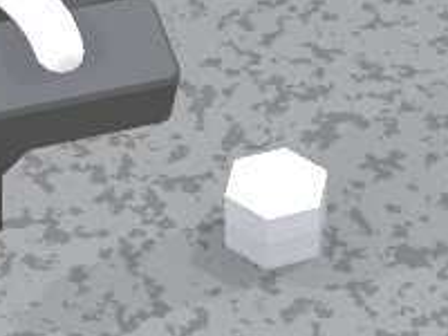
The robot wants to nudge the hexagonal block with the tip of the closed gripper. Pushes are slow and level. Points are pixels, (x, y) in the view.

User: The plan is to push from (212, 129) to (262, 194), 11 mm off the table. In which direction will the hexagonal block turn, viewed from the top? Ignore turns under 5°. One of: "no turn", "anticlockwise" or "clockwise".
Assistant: no turn
